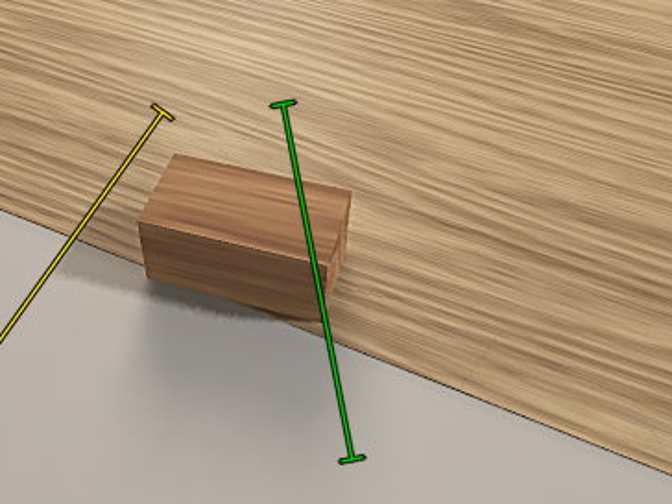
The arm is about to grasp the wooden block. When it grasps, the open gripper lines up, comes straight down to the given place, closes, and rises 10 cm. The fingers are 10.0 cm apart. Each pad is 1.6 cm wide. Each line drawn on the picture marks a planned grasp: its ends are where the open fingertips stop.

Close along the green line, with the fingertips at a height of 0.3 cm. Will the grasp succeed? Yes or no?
Yes
